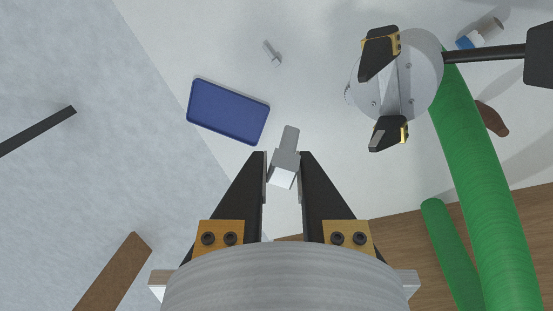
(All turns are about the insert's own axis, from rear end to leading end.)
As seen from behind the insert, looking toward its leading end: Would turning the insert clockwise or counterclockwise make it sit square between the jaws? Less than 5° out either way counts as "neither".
counterclockwise
